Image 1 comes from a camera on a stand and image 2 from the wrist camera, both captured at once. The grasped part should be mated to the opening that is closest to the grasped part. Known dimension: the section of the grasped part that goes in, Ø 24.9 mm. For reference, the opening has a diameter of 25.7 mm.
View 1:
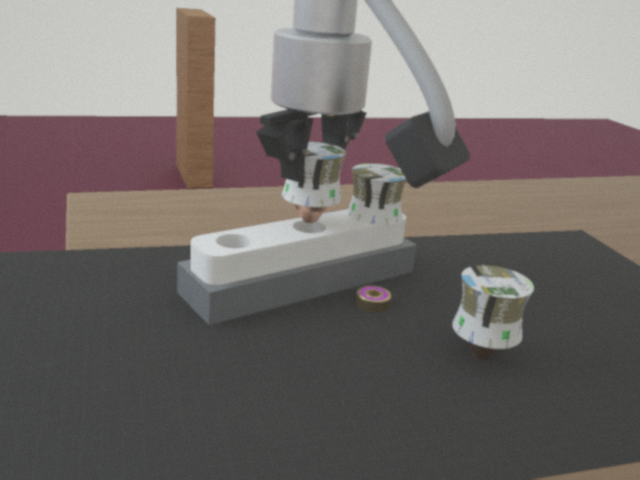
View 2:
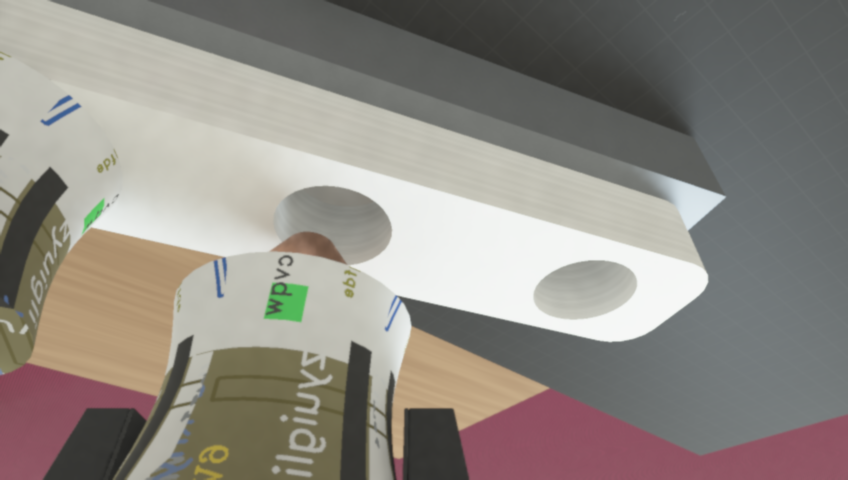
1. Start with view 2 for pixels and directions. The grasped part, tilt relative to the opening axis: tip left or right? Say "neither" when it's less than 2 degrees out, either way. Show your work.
Tip at [310, 247]
30 mm back along its center line: [287, 372]
If it were straight, that would be at [287, 372]
The difference has a component of 0.2 px right
At about 5.62 px/mm, that's 0.2 / 5.62 = 0.0 mm
Its tail end leans asin(0.0 / 30) = 0° that way
Final answer: neither

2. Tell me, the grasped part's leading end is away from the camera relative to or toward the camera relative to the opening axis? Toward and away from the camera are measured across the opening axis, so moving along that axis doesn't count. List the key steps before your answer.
View 2: tip at [310, 247], opening at [333, 229]
View 1: tip at [309, 220], opening at [309, 226]
Let g be the gap along the axis, d the offset away from view 2's camera, and s the offset to the right in view 2
s ≈ -4.1 mm
In view 2 it looks 4.8 mm out along the axis: 0.75 g + 0.67 d + 0.02 s = 4.8
In view 1 it looks -0.1 mm across the axis (right is positive): -0.68 d - 0.74 s = -0.1
Solving: g = 2.4 mm, d = 4.6 mm
Final answer: Away
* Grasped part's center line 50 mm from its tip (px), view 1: [314, 157]
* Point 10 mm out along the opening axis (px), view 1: [310, 214]
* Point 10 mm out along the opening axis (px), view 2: [327, 264]
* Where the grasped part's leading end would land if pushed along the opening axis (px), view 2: [312, 239]
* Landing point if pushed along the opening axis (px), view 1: [309, 223]
